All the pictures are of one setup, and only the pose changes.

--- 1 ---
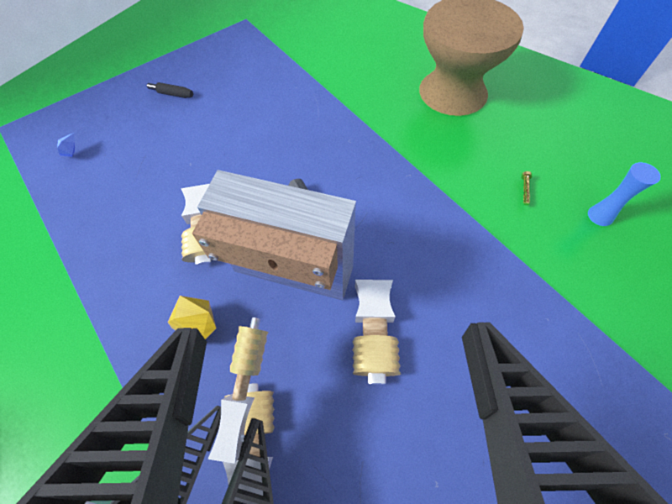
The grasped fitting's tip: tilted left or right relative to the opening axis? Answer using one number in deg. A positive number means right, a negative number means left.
-9.9
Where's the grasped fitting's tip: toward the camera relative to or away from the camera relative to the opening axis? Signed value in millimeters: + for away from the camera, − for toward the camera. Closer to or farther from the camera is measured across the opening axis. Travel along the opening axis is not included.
8
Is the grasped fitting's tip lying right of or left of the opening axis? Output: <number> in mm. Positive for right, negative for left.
2
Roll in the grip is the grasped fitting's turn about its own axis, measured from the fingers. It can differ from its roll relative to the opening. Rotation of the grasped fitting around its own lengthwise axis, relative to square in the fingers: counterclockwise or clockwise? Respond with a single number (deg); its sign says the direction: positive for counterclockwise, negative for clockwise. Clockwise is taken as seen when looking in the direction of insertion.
13.9
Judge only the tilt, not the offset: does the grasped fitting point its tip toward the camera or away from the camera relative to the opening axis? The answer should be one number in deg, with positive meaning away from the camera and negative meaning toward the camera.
-10.7
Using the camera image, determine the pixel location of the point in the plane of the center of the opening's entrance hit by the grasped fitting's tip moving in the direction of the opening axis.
(275, 271)
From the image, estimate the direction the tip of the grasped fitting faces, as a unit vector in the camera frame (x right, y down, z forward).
[0.16, -0.95, 0.25]

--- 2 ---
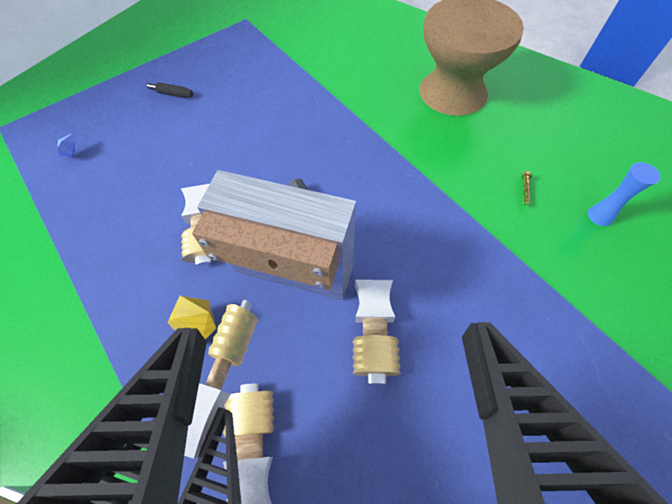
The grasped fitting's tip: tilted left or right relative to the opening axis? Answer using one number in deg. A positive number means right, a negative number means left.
-0.8
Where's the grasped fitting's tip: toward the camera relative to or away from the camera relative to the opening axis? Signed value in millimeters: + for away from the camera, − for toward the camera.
-11
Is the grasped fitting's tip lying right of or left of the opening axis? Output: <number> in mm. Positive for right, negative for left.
-4
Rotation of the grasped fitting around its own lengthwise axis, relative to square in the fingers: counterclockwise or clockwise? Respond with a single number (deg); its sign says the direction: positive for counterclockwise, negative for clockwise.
-6.5
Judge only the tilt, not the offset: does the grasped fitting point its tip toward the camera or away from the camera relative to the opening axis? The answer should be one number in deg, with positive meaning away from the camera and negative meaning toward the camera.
-2.6
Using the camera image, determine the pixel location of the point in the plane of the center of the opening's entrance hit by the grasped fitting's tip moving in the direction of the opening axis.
(268, 254)
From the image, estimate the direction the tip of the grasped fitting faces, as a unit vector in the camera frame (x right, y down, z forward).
[0.28, -0.87, 0.41]

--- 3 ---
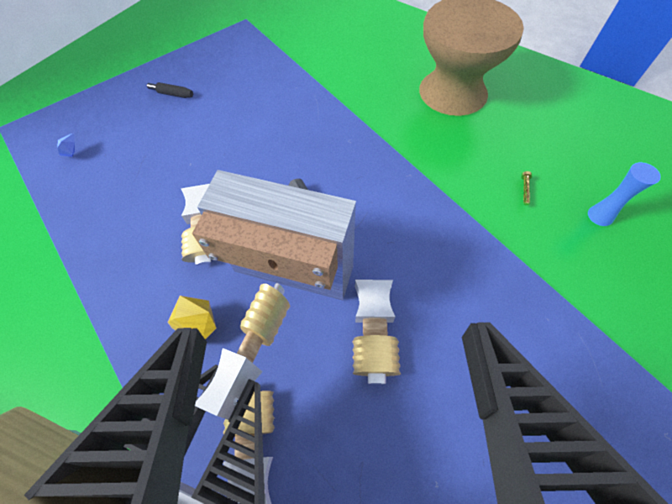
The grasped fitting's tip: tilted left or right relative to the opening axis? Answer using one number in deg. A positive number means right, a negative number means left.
5.1
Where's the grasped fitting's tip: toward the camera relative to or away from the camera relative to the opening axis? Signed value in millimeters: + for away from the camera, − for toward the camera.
-3
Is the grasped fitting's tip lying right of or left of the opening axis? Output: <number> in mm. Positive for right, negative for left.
8
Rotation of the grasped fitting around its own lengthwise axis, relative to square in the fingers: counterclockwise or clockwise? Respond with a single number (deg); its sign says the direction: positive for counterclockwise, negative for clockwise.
10.5
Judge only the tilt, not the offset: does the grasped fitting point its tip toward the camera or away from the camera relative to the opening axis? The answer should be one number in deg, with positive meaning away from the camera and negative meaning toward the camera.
-1.8
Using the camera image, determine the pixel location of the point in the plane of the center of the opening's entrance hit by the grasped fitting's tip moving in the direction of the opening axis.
(287, 267)
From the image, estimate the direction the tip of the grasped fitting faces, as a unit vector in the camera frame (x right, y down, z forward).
[0.37, -0.82, 0.43]

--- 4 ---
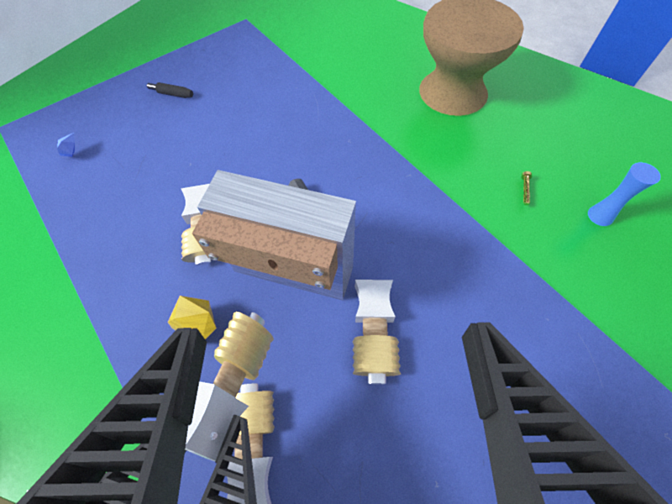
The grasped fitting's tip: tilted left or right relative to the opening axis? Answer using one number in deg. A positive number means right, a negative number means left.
3.0
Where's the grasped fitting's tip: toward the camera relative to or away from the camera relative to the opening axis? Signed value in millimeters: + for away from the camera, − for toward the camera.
4
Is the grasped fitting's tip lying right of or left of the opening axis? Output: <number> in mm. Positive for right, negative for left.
3
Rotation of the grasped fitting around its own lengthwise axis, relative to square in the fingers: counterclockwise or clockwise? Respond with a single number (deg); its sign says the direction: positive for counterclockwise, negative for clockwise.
29.2
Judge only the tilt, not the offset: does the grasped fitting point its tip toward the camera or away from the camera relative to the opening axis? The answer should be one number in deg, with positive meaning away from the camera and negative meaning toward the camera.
6.4
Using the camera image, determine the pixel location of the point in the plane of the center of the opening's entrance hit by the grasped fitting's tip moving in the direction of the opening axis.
(277, 269)
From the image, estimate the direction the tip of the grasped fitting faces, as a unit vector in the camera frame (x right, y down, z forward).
[0.29, -0.78, 0.55]

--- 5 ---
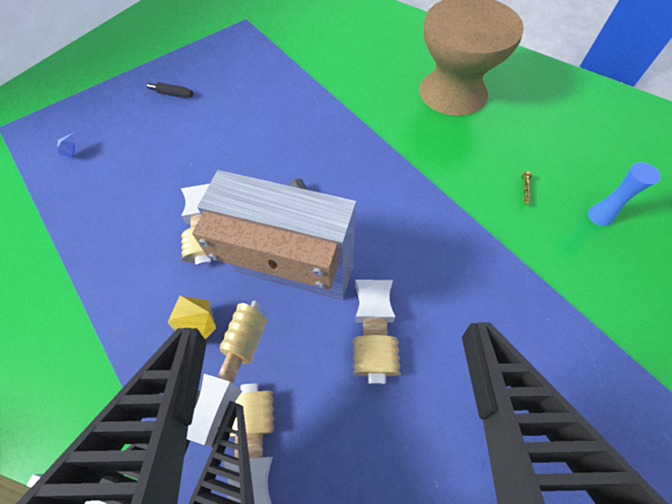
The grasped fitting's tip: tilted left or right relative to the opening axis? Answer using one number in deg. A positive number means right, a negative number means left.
0.0
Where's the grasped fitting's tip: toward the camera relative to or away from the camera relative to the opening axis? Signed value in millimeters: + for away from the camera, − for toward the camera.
0
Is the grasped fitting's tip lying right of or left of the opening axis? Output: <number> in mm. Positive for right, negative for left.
0
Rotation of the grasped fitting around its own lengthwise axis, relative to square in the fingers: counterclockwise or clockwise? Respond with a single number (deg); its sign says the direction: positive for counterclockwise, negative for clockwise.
0.0
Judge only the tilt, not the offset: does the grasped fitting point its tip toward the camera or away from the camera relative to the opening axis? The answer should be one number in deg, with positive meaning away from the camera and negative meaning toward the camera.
0.0
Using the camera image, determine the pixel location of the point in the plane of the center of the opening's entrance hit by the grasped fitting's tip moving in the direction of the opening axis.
(273, 264)
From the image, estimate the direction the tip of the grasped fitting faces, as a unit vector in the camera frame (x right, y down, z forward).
[0.28, -0.85, 0.45]
